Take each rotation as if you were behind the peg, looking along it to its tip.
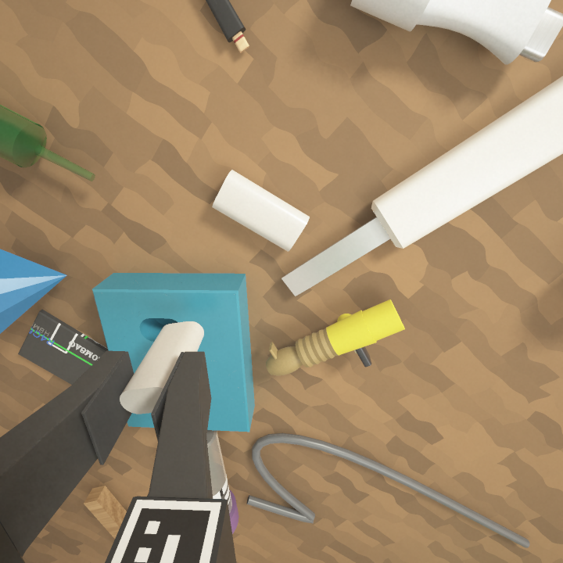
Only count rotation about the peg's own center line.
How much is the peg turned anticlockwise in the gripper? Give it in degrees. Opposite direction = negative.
9.2
